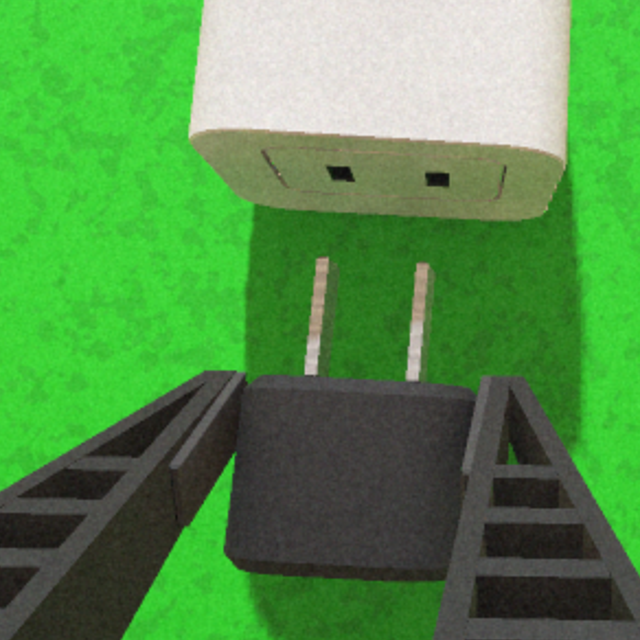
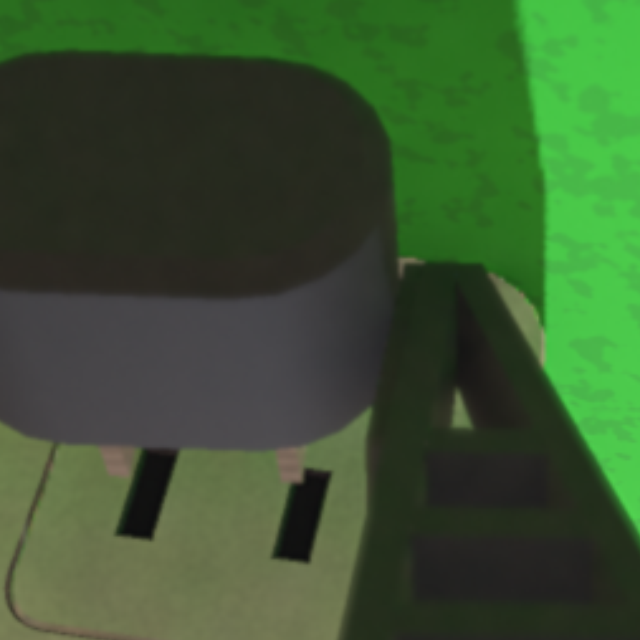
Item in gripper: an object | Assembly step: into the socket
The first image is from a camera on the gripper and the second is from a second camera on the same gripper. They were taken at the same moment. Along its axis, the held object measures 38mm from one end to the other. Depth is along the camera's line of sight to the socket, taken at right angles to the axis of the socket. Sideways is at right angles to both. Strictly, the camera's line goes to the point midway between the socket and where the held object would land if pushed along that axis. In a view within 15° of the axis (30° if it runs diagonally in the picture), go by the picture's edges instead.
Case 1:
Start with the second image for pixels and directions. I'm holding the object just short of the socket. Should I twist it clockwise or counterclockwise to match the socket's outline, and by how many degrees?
Clockwise, 7 degrees.

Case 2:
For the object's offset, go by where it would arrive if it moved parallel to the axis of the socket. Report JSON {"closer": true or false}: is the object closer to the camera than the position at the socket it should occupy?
{"closer": true}
